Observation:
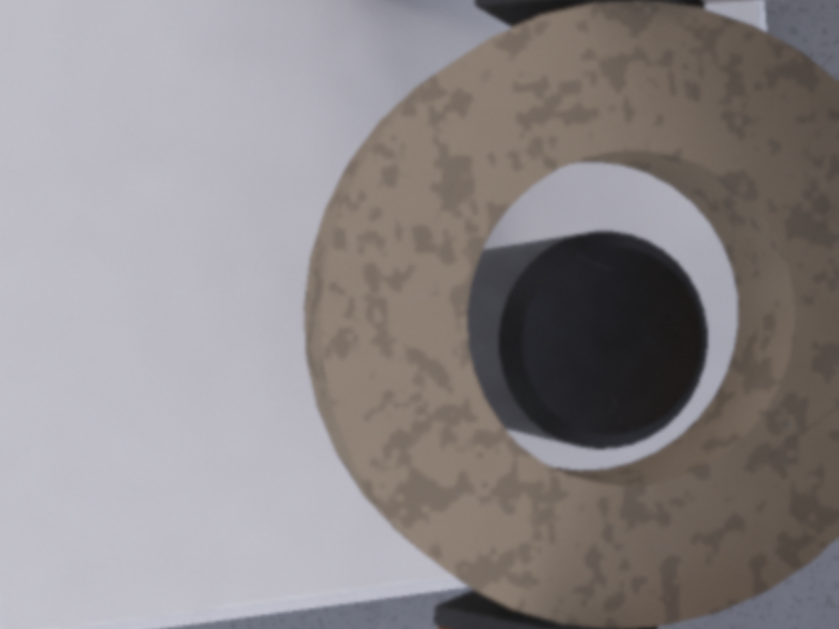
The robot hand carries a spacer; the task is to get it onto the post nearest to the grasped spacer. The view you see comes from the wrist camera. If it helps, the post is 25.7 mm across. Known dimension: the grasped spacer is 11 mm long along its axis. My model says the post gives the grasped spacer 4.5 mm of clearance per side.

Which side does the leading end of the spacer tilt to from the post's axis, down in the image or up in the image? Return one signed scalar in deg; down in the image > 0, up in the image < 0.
-1
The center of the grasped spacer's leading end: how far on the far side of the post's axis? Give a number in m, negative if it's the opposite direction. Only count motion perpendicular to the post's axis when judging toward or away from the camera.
-0.0040
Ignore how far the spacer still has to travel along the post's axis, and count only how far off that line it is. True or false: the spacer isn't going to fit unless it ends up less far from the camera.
False
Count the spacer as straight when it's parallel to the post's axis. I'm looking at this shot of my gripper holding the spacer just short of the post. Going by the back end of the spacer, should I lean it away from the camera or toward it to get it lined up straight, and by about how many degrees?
Away from the camera, 3°
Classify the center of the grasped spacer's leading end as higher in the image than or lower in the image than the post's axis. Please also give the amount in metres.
0.0026 m higher
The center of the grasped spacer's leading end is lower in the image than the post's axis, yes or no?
no
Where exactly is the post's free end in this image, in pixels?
(612, 340)
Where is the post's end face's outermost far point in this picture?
(701, 342)
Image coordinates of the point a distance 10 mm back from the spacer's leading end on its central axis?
(628, 319)
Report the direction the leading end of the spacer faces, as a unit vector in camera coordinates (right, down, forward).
[-0.05, -0.05, 1.00]
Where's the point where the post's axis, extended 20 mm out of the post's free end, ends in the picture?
(713, 344)
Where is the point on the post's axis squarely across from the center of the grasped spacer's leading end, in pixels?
(620, 341)
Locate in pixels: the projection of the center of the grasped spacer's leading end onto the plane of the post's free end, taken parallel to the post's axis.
(580, 317)
